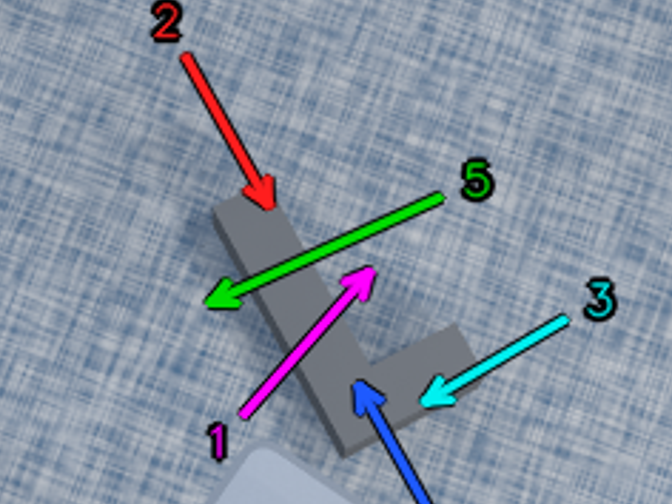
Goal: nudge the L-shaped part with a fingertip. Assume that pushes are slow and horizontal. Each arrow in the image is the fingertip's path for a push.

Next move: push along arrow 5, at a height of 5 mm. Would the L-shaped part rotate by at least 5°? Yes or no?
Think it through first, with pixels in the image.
The push goes from (439, 197) to (211, 302).
In the image, it goes mostly left.
The center of mass is at (334, 334).
The push's line passes above the center of mass.
Pushing left, above the center of mass, turns it counterclockwise.
Answer: Yes
